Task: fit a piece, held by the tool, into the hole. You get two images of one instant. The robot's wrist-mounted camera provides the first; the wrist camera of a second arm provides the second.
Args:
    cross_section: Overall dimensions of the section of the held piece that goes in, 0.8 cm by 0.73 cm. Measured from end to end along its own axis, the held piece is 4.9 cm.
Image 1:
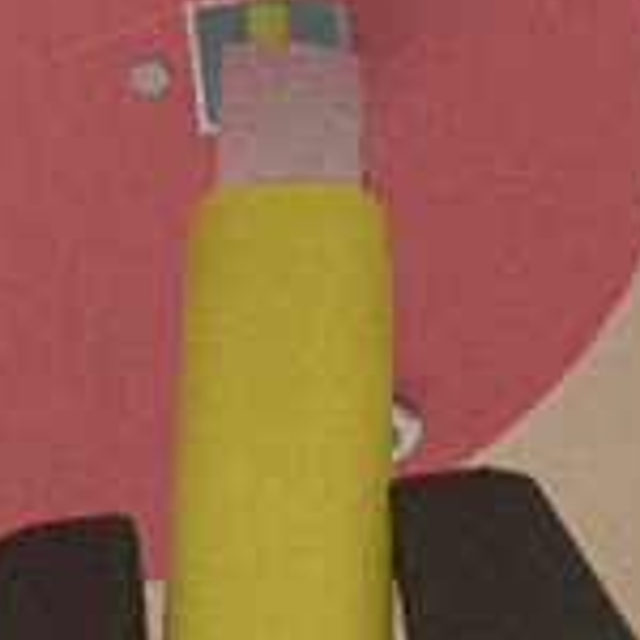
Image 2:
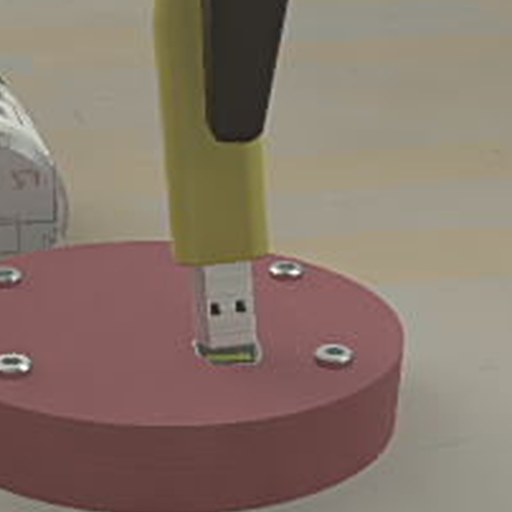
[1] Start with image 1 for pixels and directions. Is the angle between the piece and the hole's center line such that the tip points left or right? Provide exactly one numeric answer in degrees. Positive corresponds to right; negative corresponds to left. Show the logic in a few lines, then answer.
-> Tip at (296, 91)
30 mm back along its center line: (284, 550)
If it were straight, that would be at (361, 508)
The difference has a component of 83.0 px left
At about 21.69 px/mm, that's 83.0 / 21.69 = 3.8 mm
Its rear end leans asin(3.8 / 30) = 7° that way, so its tip points right
Answer: +7
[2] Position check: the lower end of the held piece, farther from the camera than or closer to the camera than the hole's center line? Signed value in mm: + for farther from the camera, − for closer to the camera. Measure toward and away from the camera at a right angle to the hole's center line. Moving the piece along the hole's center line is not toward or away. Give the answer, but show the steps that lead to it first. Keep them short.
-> Image 1: tip at (296, 91), hole at (271, 60)
Image 2: tip at (226, 341), hole at (229, 352)
Let g be the gap along the axis, d the offset away from image 1's camera, and s the offset to the right in image 1
s ≈ 1.1 mm
In image 1 it looks 1.9 mm out along the axis: 0.63 g + 0.77 d - 0.01 s = 1.9
In image 2 it looks 1.5 mm out along the axis: 0.92 g - 0.09 d - 0.38 s = 1.5
Solving: g = 2.2 mm, d = 0.7 mm
Answer: +0.7
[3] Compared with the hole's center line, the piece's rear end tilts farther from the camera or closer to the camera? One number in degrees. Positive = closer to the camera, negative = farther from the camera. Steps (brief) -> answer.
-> If it were straight, the piece would be seen about 40° from end-on
It's seen about 46° from end-on
Its rear end leans 46 - 40 = 6° farther from the camera, so its tip points closer to the camera
Answer: -6
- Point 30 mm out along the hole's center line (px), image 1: (330, 466)
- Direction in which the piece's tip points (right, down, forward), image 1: [-0.02, -0.74, 0.68]
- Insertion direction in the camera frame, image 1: [-0.14, -0.66, 0.74]
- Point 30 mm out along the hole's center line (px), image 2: (237, 140)
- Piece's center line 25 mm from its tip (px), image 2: (213, 160)
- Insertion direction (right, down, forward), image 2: [-0.03, 0.86, 0.51]
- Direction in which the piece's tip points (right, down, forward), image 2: [0.08, 0.91, 0.41]
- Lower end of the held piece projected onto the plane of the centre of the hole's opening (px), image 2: (226, 355)
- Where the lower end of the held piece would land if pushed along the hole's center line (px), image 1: (292, 66)
